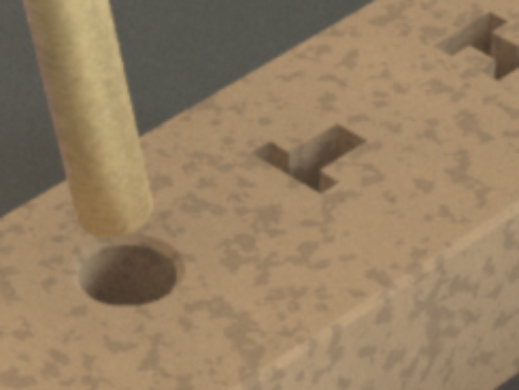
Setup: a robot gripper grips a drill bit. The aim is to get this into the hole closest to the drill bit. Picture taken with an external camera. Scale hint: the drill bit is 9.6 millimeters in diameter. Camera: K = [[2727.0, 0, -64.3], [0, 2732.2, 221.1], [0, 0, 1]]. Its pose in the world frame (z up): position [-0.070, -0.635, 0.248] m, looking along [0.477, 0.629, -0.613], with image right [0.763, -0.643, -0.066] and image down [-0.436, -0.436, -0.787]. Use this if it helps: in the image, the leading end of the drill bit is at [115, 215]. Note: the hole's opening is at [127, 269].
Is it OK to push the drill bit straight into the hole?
Not yet. Swing the drill bit's rear end 8° right and 6° away from the camera, pivoting on its lower end. Move the drill bit 1.2 mm right. Then guide it straight in.
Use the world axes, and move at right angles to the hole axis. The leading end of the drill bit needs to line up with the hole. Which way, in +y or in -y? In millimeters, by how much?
0.5 mm -y
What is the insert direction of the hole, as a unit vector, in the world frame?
[0.00, 0.00, -1.00]
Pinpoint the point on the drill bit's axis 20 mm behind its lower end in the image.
[88, 97]
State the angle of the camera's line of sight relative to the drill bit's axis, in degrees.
46
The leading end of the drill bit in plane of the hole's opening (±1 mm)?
No
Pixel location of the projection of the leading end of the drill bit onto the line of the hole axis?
[125, 213]
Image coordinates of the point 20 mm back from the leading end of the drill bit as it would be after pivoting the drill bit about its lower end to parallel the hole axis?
[111, 84]
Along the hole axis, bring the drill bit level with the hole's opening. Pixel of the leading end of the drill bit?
[117, 271]
